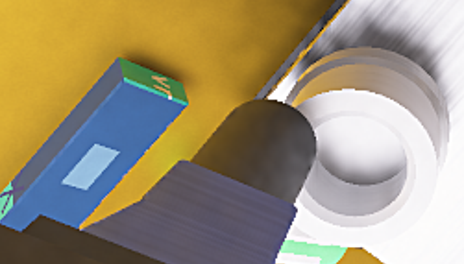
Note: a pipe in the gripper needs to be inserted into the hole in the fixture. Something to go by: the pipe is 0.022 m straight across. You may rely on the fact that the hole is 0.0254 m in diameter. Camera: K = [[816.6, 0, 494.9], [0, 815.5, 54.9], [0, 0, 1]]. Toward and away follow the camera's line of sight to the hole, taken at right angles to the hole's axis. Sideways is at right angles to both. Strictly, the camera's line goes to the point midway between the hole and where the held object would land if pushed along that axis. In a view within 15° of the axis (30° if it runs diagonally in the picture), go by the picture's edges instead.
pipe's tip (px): (267, 144)
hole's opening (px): (352, 170)
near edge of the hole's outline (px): (375, 124)
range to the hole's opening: 19.2 cm
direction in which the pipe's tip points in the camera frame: [-0.02, -0.28, 0.96]
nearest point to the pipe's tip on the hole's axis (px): (351, 172)
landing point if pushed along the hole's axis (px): (269, 142)
